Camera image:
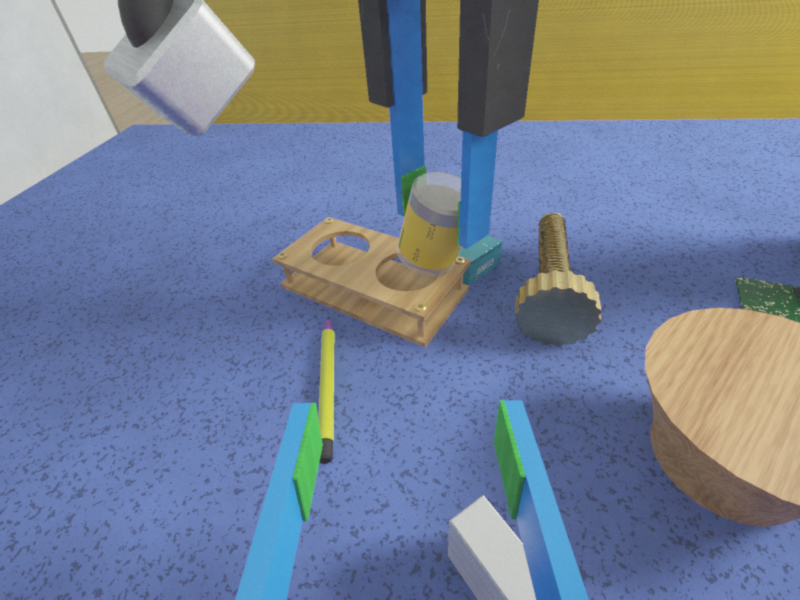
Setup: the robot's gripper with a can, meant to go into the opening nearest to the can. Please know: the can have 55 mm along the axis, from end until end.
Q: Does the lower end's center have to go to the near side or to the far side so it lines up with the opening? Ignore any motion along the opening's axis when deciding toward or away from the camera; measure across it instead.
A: Near side
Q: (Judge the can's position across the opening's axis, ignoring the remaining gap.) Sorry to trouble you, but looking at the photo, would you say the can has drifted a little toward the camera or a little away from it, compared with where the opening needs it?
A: away
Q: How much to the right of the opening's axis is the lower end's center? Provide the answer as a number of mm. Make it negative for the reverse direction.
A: 12
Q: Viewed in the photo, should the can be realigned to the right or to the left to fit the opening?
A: Left
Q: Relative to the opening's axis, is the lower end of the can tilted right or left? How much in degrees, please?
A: Left, 14.2°
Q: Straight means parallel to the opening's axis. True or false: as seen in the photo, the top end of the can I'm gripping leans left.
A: False
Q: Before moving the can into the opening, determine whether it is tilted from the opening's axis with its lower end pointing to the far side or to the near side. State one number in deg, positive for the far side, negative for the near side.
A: 8.5
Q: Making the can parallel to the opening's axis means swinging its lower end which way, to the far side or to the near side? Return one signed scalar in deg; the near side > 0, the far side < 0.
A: 8.5
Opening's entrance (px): [407, 270]
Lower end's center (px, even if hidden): [425, 256]
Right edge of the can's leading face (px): [451, 259]
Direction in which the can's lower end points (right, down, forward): [-0.19, 0.63, 0.76]
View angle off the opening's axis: 52.2°
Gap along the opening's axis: 6 mm
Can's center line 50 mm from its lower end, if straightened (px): [423, 188]
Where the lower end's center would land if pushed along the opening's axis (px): [425, 262]
